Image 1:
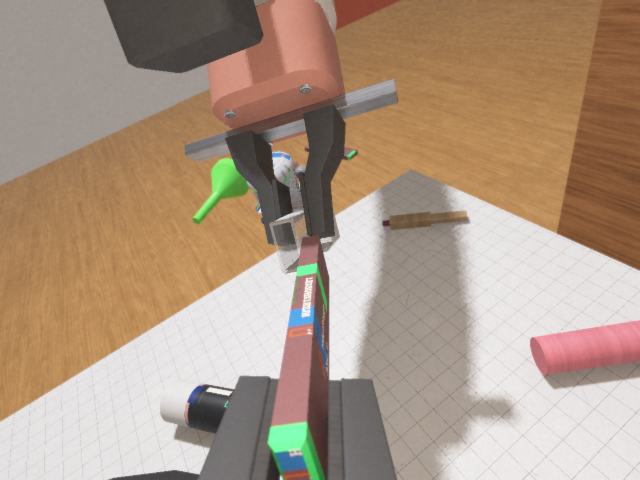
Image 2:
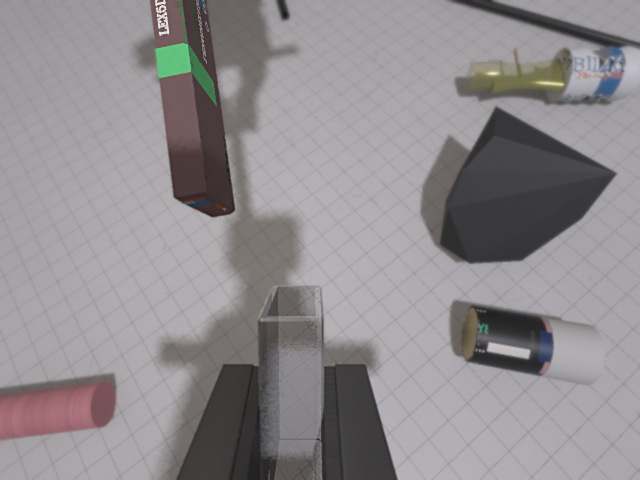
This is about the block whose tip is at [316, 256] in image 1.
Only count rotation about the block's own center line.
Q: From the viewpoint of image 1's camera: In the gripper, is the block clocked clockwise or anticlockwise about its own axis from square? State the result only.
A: Anticlockwise

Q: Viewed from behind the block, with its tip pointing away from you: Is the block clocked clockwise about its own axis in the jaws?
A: No

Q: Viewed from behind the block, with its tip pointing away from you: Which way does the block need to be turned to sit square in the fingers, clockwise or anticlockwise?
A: Clockwise

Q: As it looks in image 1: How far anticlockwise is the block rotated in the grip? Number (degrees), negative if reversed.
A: 13
